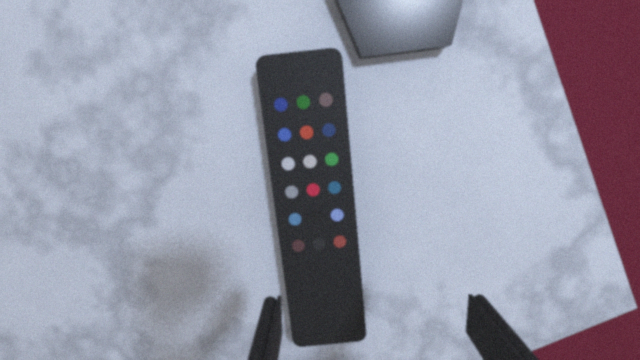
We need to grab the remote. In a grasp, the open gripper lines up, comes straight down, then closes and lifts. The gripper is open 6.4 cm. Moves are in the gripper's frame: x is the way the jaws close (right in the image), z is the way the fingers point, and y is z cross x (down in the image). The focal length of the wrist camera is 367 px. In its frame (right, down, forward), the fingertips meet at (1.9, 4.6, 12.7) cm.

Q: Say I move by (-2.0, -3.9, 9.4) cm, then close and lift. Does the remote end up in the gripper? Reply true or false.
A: true
